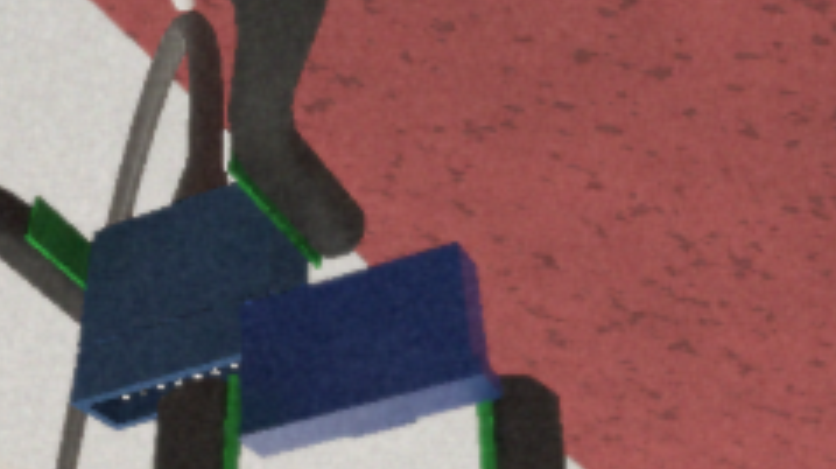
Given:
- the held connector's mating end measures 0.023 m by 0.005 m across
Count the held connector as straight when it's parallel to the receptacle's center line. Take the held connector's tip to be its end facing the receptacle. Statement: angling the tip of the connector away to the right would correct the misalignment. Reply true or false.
true
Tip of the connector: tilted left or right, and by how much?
Left by 4°
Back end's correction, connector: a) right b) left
b
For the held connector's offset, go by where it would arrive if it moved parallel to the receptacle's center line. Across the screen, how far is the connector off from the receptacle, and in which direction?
17.1 mm to the right
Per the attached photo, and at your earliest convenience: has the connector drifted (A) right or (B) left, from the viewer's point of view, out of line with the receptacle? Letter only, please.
A
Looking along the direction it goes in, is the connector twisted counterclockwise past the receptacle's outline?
No.
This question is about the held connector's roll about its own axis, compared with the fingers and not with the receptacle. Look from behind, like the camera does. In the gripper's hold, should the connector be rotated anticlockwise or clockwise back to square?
It should be rotated clockwise by 24 degrees.
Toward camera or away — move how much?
25.8 mm away from the camera.
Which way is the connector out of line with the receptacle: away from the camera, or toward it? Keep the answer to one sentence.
It is out of line toward the camera.
